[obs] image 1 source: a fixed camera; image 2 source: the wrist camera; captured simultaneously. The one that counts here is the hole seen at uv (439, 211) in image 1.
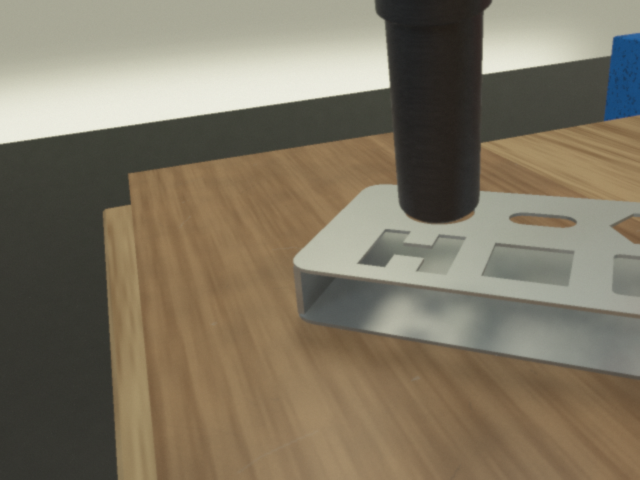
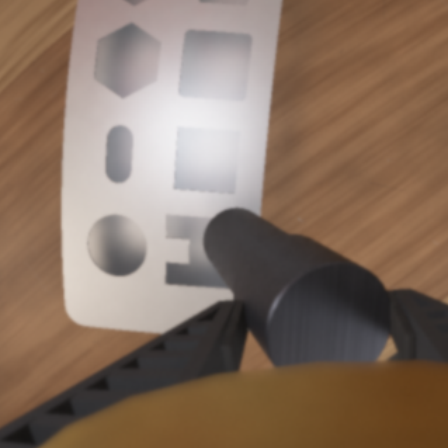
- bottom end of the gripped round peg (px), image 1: (438, 202)
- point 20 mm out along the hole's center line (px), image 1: (439, 169)
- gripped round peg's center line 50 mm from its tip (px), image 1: (434, 69)
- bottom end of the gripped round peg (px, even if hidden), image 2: (234, 239)
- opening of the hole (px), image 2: (116, 246)
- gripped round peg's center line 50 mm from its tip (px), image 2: (267, 270)
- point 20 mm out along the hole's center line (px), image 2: (105, 256)
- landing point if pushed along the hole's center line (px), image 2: (237, 225)
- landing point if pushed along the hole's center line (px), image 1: (438, 273)
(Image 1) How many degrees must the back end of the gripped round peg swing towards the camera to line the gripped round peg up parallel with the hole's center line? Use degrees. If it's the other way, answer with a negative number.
-15.4
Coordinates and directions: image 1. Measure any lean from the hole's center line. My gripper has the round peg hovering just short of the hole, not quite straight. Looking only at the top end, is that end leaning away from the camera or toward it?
Toward the camera.
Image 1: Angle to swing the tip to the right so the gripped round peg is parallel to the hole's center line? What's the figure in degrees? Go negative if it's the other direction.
-1.3
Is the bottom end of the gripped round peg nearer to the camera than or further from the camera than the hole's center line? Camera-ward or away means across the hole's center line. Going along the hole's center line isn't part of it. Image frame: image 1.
nearer
